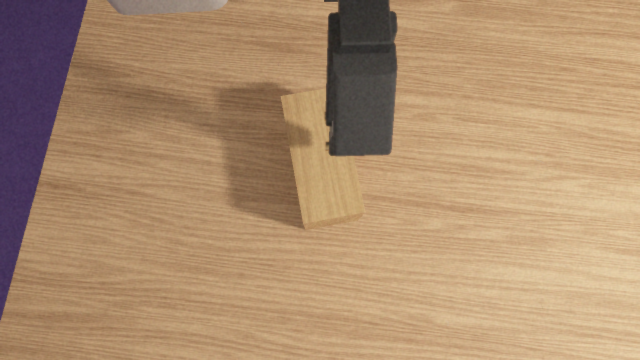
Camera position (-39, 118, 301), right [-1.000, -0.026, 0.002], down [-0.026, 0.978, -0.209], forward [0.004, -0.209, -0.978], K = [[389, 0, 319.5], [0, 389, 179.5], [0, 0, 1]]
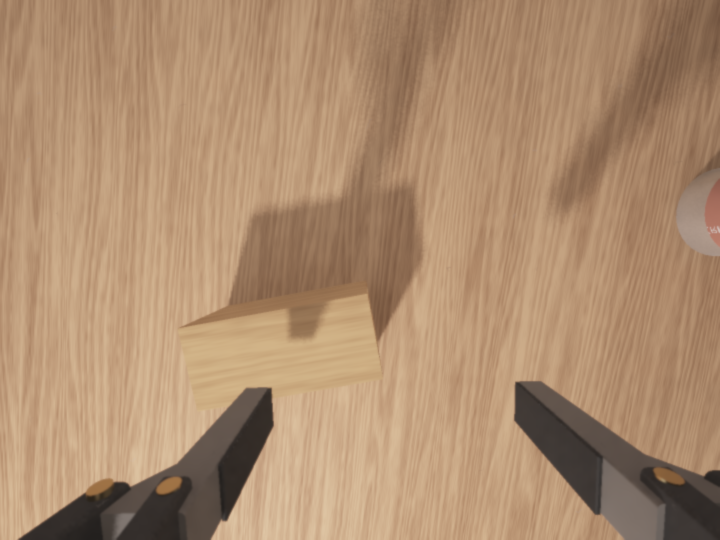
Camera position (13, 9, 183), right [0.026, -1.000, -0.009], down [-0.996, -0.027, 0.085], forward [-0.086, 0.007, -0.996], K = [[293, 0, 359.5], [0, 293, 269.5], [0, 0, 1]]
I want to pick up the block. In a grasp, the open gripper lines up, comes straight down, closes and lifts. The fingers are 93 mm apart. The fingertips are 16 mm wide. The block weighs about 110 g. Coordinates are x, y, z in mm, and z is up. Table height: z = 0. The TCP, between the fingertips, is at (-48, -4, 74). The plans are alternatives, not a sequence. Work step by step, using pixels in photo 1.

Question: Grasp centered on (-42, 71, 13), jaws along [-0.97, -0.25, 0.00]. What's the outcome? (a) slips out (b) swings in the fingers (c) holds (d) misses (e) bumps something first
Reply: Open fingertips: (263, 211) and (384, 184)
Their height above the table: 13 mm
Way in: clear.
The fingers overlap it by 38 mm from their tips.
Width at the pads: 41 mm
Once gripped, the pads press on it head-on.
Weight: about 110 g
Center of mass: (321, 161), 25 mm horizontally from the middle of where it's gripped
The pads can hold that.
Answer: c

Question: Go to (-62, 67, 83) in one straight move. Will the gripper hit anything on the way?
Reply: Path of the gripper's tip: (338, 66) to (362, 172)
Height above the table: 74 mm to 83 mm
Nothing is in the way.
Answer: No.

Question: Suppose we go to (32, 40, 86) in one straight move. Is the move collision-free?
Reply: Path of the gripper's tip: (338, 66) to (201, 121)
Height above the table: 74 mm to 86 mm
Nothing is in the way.
Answer: Yes
